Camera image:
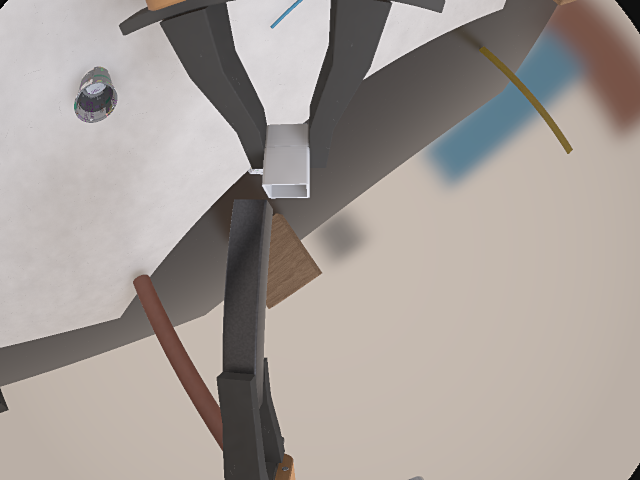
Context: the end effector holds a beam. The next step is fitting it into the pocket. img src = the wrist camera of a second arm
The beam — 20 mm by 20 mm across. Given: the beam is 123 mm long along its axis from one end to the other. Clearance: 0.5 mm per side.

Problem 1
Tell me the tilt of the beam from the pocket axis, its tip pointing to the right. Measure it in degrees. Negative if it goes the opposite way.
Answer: 3.7
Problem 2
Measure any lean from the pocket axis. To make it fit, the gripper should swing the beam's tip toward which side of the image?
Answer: Left
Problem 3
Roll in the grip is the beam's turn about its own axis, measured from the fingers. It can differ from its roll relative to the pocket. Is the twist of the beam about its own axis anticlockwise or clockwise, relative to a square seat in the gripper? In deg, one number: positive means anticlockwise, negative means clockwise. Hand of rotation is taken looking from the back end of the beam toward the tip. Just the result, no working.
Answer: 0.1
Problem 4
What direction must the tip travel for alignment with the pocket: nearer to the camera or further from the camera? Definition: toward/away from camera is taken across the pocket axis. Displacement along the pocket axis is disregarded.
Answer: nearer
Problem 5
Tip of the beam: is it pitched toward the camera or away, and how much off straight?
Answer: Away, 2.8°
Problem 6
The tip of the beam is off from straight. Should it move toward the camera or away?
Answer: toward
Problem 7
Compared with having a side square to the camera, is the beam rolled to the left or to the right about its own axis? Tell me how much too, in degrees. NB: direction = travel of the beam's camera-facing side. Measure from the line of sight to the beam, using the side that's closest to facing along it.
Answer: left, 17.6°
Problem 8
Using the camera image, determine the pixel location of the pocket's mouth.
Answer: (287, 191)
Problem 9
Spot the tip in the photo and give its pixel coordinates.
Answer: (254, 204)
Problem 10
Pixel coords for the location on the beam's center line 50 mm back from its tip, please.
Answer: (246, 289)
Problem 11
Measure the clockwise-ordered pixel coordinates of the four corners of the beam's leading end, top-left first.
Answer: (233, 199), (266, 199), (273, 210), (243, 209)
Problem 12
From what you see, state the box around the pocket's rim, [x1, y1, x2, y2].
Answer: [264, 184, 307, 197]
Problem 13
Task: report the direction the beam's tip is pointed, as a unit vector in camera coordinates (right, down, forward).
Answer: [0.05, -0.99, 0.15]
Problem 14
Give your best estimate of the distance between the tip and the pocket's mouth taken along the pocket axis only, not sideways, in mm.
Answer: 3 mm
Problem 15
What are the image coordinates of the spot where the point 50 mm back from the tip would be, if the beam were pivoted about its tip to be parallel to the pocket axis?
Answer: (252, 289)
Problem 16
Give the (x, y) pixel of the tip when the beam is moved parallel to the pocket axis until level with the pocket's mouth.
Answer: (254, 200)
